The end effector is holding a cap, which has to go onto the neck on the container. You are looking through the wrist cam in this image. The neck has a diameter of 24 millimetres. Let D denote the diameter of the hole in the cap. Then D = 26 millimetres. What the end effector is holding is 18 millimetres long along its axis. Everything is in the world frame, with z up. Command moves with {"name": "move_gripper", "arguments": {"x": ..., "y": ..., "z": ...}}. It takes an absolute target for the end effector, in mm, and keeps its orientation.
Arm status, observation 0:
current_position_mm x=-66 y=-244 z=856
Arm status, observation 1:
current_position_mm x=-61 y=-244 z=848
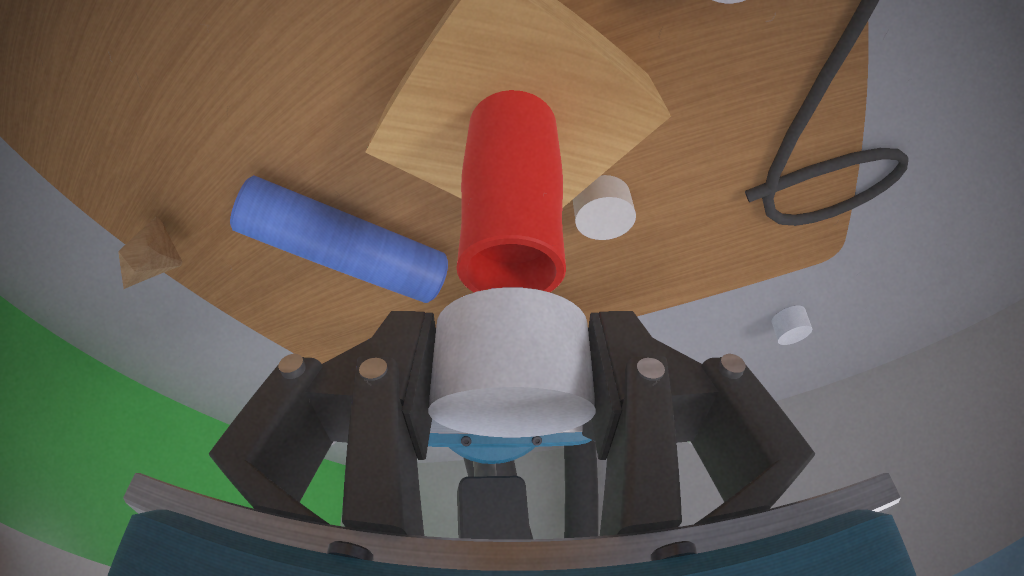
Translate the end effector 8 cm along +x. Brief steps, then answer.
Now at x=-61 y=-244 z=848
Move by x=80 y=0 z=0
x: -61 + 80 = 19
y: -244 + 0 = -244
z: 848 + 0 = 848
Final answer: {"name": "move_gripper", "arguments": {"x": 19, "y": -244, "z": 848}}

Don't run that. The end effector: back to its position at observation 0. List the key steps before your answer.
Now at x=-61 y=-244 z=848
Move by x=-5 y=0 z=8
x: -61 - 5 = -66
y: -244 + 0 = -244
z: 848 + 8 = 856
Final answer: {"name": "move_gripper", "arguments": {"x": -66, "y": -244, "z": 856}}
